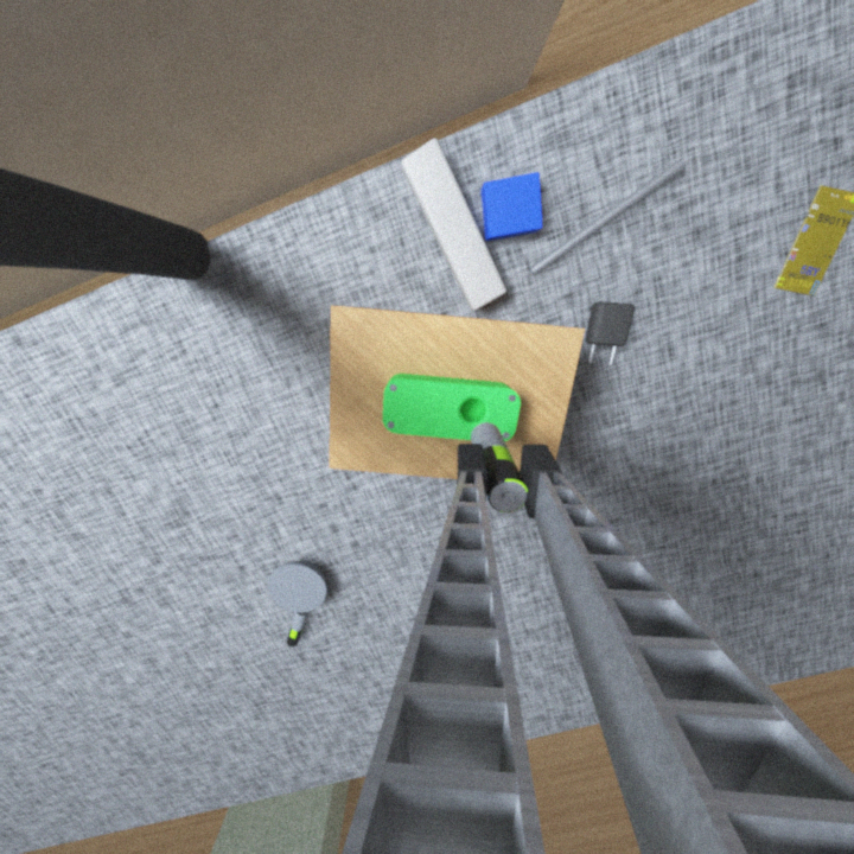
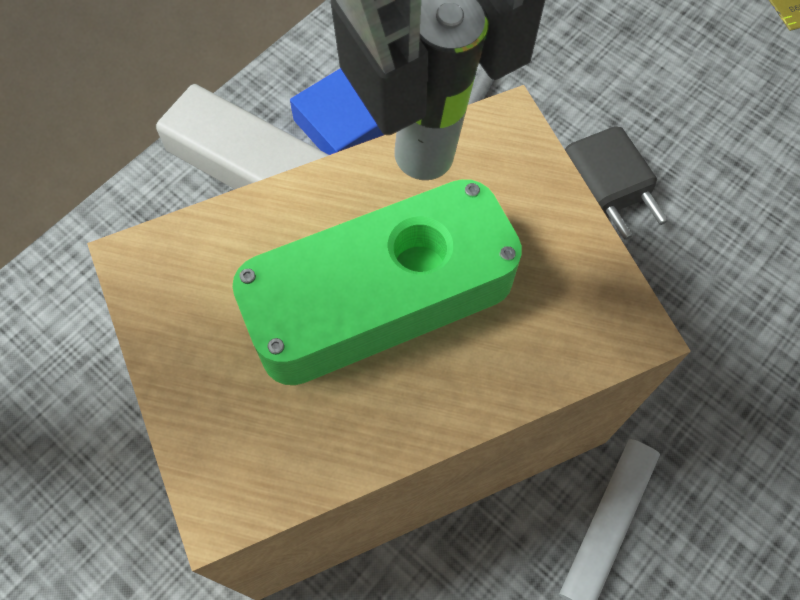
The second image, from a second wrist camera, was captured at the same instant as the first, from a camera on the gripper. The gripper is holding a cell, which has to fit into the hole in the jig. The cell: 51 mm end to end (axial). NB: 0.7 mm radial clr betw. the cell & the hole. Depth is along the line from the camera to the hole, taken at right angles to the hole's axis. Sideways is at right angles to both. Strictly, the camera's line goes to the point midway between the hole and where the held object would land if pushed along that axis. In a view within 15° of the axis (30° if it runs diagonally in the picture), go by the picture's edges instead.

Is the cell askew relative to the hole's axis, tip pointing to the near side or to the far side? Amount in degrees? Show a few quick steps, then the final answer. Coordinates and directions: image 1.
If it were straight, the cell would be seen about 21° from end-on
It's seen about 28° from end-on
Its tail end leans 28 - 21 = 7° to the far side, so its tip points to the near side
Final answer: Near side, 7 degrees

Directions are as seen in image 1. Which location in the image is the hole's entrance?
(473,411)

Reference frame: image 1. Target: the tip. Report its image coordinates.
(485,435)

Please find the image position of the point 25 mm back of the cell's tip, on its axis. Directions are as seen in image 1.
(495,461)

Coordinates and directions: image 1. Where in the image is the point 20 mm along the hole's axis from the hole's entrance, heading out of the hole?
(478,421)

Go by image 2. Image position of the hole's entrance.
(420,245)

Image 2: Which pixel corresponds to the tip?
(424,154)

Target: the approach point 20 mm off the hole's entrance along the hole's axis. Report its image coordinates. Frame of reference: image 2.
(422,209)

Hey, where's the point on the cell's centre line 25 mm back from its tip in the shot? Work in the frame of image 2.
(435,95)

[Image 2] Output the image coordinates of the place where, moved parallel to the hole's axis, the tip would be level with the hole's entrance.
(419,243)

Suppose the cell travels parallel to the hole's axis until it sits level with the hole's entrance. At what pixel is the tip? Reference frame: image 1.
(473,410)
